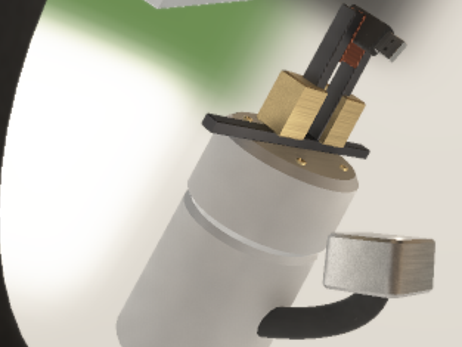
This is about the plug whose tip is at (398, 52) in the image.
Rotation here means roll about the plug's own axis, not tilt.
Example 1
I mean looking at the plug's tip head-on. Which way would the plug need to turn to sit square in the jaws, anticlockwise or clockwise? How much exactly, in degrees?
17 degrees anticlockwise
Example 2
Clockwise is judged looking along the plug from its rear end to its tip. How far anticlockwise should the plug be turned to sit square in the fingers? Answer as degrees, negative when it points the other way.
-17
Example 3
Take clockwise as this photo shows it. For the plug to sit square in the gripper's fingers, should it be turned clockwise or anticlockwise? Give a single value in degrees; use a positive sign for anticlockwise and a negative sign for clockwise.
+17
